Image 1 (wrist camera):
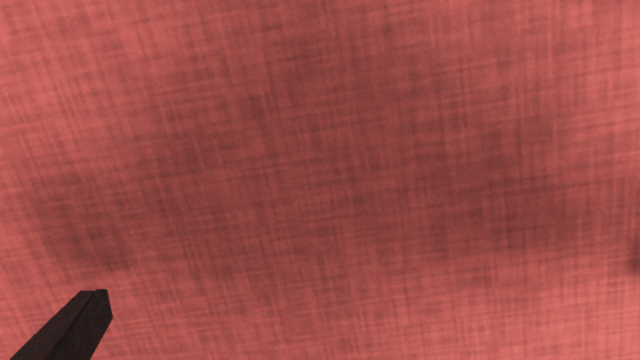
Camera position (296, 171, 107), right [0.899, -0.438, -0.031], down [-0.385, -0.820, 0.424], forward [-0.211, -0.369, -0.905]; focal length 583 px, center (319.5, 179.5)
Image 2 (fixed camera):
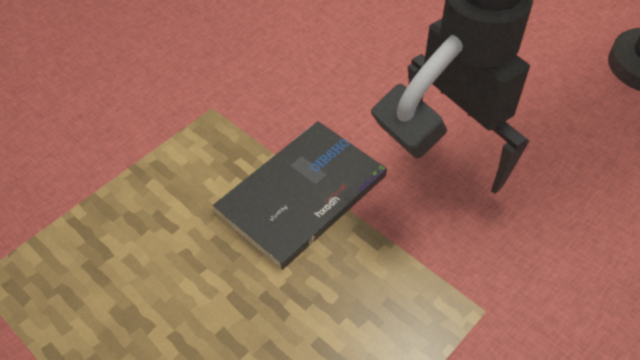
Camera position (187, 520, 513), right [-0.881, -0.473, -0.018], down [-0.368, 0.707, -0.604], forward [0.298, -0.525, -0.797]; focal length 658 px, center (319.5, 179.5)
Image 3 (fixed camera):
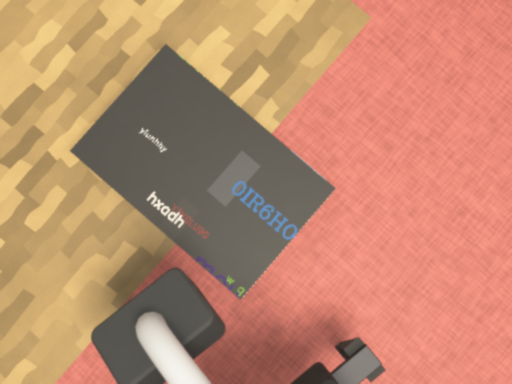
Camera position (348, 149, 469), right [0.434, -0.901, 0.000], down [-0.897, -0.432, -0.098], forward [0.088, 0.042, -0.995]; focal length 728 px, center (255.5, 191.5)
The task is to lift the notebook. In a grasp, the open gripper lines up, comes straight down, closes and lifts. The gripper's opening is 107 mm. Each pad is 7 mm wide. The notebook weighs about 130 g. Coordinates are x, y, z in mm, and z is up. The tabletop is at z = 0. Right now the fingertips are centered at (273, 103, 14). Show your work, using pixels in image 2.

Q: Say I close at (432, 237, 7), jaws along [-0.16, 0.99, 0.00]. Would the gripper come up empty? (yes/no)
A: Open fingertips: (220, 241) and (264, 154)
Their height above the table: 7 mm
Way in: clear.
The fingers overlap it by 5 mm from their tips.
They meet a corner or a slope.
That's too steep for friction to hold.
Answer: yes
